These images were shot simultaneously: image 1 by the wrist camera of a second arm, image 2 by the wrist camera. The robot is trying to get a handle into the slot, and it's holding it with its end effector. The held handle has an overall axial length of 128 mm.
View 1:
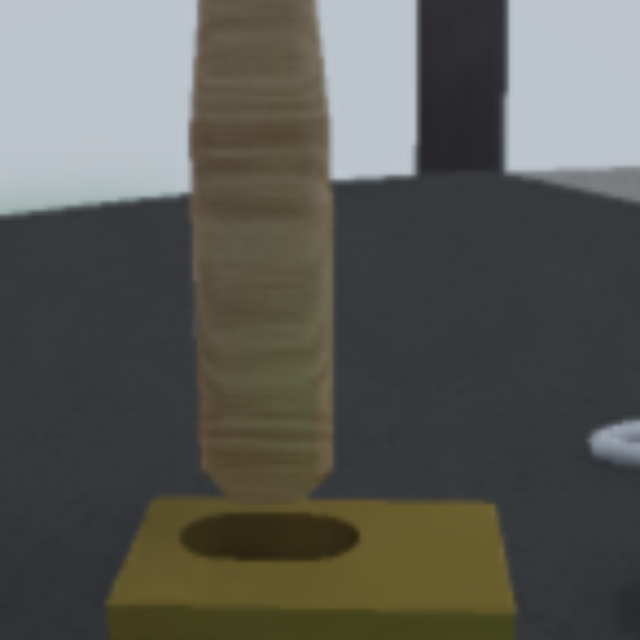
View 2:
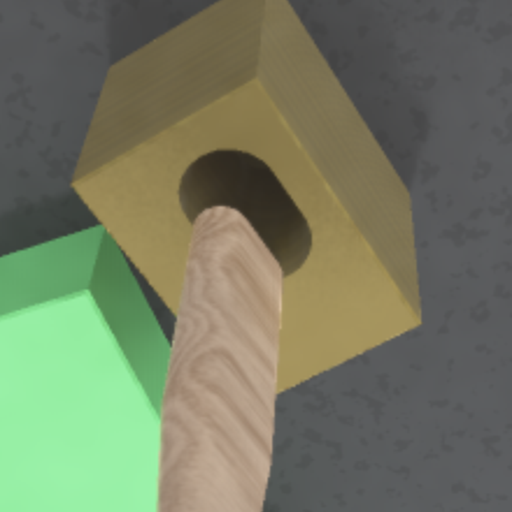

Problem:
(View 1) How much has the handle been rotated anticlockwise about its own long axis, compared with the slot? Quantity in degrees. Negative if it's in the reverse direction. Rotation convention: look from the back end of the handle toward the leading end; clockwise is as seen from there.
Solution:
0
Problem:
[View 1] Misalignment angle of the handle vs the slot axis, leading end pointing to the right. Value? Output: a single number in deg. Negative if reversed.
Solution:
0
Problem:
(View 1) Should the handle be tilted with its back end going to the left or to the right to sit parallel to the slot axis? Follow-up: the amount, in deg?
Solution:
0°
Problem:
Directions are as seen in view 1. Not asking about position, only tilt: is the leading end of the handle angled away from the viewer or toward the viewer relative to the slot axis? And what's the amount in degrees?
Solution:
0°
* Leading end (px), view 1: (267, 496)
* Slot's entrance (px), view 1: (269, 535)
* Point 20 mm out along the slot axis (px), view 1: (266, 379)
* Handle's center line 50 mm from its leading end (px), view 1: (258, 73)
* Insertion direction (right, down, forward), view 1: [0.01, 0.90, 0.44]
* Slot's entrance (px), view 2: (246, 217)
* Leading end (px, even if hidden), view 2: (240, 239)
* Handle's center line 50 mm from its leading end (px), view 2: (212, 474)
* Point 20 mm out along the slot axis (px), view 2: (237, 294)
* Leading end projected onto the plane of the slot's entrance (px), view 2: (242, 219)
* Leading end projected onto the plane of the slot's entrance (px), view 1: (268, 537)
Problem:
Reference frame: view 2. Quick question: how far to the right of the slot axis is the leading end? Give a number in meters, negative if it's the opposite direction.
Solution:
0.000
